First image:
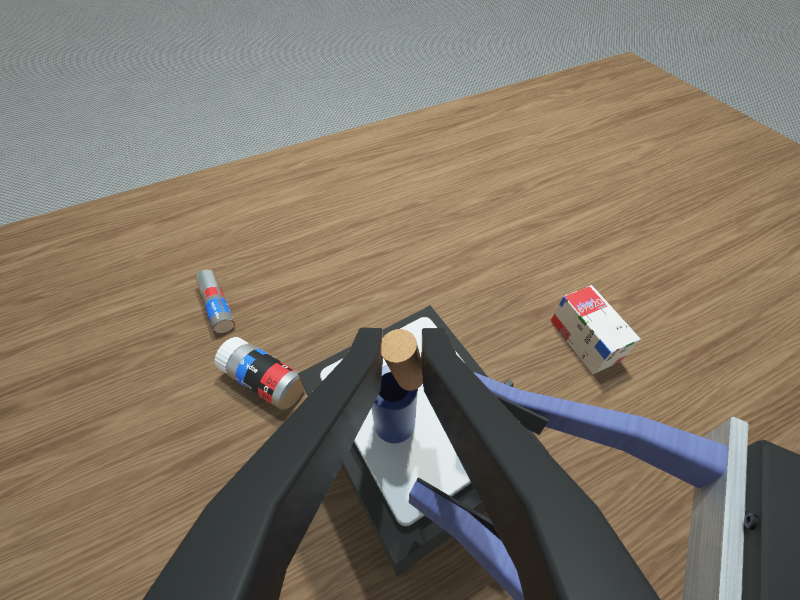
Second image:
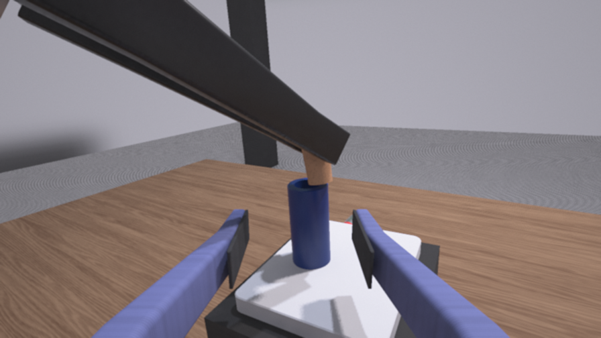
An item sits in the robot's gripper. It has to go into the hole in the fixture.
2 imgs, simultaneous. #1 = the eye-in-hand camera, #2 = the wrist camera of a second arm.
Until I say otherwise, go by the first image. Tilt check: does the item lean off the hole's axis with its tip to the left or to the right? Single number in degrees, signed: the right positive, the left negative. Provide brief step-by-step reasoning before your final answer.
Tip at (411, 377)
20 mm back along its center line: (401, 354)
If it were straight, that would be at (412, 354)
The difference has a component of 10.3 px to the left
At about 2.66 px/mm, that's 10.3 / 2.66 = 3.9 mm
Its tail end leans asin(3.9 / 20) = 11° that way, so its tip points to the right
=> +11
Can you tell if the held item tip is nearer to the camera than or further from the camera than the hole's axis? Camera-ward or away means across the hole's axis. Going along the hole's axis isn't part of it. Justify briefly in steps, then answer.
The first image: tip at (411, 377), hole at (393, 386)
The second image: tip at (320, 182), hole at (307, 183)
Let g be the gap along the axis, d the offset away from the first image's camera, and s the offset to the right in the first image
s ≈ 7.4 mm
In the first image it looks 3.3 mm out along the axis: 0.41 g + 0.91 d - 0.05 s = 3.3
In the second image it looks 0.4 mm out along the axis: 0.94 g + 0.17 d - 0.29 s = 0.4
Solving: g = 2.2 mm, d = 3.1 mm
=> Further
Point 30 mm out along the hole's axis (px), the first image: (391, 350)
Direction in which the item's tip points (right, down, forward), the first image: [0.20, 0.58, 0.79]
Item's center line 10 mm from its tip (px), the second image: (317, 162)
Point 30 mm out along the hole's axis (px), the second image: (304, 124)
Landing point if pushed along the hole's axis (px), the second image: (320, 186)
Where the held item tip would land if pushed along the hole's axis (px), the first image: (411, 379)
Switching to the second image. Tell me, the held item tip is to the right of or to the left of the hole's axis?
Right
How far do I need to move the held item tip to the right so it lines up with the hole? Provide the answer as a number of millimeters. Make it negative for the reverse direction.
-6.4
